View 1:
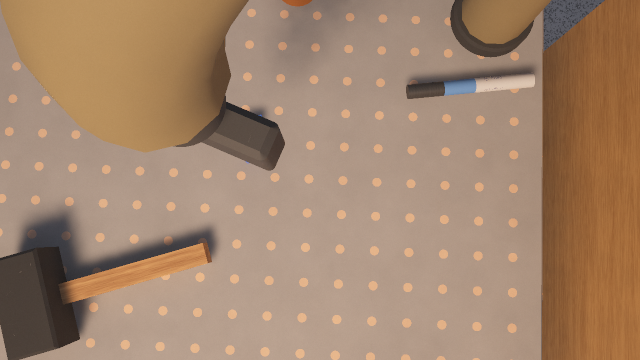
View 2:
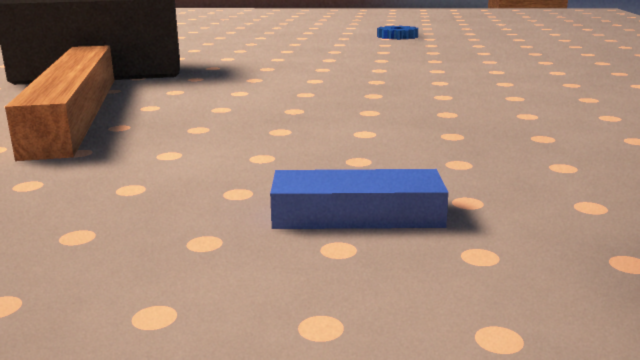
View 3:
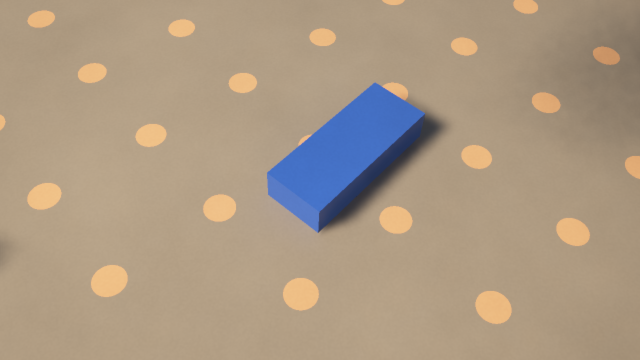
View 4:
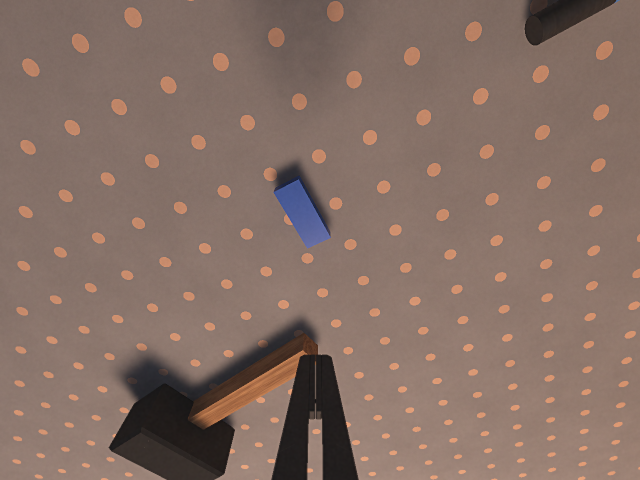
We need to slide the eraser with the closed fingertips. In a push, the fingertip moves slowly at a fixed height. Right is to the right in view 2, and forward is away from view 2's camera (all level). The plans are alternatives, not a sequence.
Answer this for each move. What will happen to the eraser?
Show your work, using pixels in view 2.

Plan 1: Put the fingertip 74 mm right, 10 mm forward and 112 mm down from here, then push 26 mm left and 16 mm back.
Center of mass: [357, 197]
Path: [484, 183] to [412, 202]
Looking along the push, its line passes 9 mm left of the center of mass.
Pushing on the left turns it clockwise.
Answer: It slides, and turns clockwise by about 15° (seen from above).

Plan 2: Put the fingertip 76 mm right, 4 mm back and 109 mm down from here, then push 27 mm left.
Center of mass: [357, 197]
Path: [501, 190] to [412, 191]
Looking along the push, its line passes 2 mm right of the center of mass.
That leaves almost no lever to turn it.
Answer: It slides along with almost no turn.

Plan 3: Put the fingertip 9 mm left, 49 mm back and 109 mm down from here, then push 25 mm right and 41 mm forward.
Center of mass: [357, 197]
Path: [199, 261] to [307, 197]
Looking along the push, its line passes 11 mm left of the center of mass.
Pushing on the left turns it clockwise.
Answer: It slides, and turns clockwise by about 25° (seen from above).

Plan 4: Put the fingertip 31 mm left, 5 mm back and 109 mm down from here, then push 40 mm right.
Center of mass: [357, 197]
Path: [153, 195] to [283, 194]
The line of the push goes through the center of mass.
That leaves almost no lever to turn it.
Answer: It slides along with almost no turn.

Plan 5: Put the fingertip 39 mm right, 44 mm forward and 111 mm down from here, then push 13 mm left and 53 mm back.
Center of mass: [357, 197]
Path: [370, 150] to [338, 203]
Looking along the push, its line passes 5 mm right of the center of mass.
Pushing on the right turns it counterclockwise.
Answer: It slides, and turns counterclockwise by about 40° (seen from above).
